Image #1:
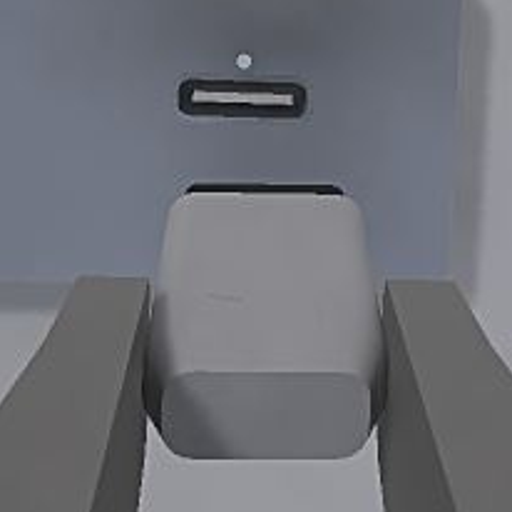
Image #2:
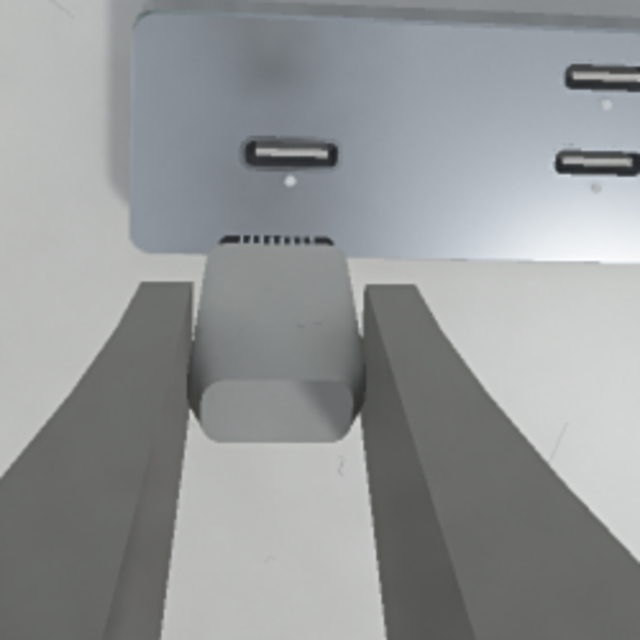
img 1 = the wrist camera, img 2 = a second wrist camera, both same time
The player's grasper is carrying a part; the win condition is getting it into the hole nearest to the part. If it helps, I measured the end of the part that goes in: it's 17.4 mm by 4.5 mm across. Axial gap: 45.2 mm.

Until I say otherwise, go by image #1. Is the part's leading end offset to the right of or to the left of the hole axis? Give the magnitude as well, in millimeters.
3.4 mm right
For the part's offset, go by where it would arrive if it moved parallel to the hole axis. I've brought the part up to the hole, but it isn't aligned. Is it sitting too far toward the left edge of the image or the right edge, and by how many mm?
The right edge, 3.4 mm
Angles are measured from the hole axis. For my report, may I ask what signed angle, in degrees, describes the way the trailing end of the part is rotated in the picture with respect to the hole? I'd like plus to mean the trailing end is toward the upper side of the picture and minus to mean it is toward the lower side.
-4.4°
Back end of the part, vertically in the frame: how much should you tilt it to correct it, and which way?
4.4°, up
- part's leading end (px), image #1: [264, 203]
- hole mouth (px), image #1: [242, 99]
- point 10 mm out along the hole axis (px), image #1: [240, 114]
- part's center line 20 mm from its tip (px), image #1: [265, 277]
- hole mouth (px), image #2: [291, 154]
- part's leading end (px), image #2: [276, 249]
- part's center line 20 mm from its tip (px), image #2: [276, 306]
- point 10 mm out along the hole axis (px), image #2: [293, 173]
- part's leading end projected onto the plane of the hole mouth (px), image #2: [273, 144]
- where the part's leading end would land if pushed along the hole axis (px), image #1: [267, 112]
